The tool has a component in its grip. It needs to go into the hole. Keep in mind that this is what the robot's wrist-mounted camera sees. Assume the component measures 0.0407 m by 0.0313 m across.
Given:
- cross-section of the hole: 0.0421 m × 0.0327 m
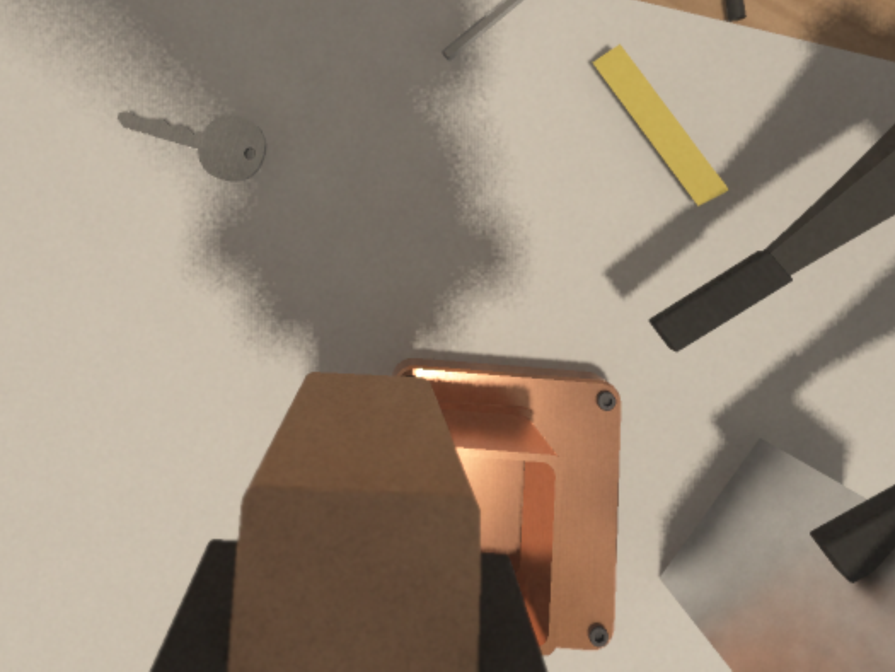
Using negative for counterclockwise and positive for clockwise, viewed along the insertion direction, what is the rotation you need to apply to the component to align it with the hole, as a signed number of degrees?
+2°
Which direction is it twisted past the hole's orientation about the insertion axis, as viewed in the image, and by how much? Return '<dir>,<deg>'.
counterclockwise,2
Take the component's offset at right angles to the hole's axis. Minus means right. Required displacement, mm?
-26 mm
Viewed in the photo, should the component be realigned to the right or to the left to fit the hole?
Right
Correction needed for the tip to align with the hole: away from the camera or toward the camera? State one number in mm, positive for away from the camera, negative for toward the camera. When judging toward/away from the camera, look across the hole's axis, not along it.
26
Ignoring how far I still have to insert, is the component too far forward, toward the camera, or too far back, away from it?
It's too far forward.
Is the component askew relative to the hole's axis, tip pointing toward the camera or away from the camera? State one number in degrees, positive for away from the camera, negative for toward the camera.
3
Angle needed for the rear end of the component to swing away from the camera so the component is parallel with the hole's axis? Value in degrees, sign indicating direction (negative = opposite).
3
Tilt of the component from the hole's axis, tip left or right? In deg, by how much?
Left, 1°
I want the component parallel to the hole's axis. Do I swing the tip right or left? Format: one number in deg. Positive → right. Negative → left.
1
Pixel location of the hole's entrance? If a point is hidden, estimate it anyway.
(485, 548)
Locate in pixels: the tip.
(363, 462)
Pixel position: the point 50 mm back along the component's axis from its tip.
(356, 595)
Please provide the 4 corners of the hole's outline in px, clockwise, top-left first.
(424, 453), (556, 463), (548, 647), (412, 637)
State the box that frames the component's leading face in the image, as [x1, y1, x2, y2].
[291, 371, 431, 559]
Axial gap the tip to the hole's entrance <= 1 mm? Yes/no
No
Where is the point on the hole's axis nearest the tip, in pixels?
(488, 558)
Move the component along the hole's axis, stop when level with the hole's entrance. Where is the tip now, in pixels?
(363, 455)
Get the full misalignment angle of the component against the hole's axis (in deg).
3°
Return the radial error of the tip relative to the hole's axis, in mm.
37 mm
